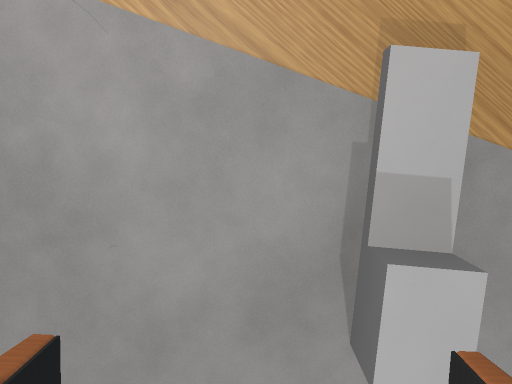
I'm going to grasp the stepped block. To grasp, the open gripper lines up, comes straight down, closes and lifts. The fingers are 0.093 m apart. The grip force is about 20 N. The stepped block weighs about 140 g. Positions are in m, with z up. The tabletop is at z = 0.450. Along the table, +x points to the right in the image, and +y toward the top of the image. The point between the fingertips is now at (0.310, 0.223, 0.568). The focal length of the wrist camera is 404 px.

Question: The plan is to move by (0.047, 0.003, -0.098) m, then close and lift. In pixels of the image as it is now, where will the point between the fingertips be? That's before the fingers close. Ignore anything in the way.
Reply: (354, 256)

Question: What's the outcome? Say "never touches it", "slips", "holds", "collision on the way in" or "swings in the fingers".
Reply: collision on the way in

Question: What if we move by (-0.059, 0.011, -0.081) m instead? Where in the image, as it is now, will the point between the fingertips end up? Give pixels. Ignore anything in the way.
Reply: (122, 248)

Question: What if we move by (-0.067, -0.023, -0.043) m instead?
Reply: (67, 366)

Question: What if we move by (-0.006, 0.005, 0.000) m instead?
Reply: (230, 352)

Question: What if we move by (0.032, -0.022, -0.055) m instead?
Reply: (340, 350)

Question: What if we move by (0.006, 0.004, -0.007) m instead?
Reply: (278, 345)
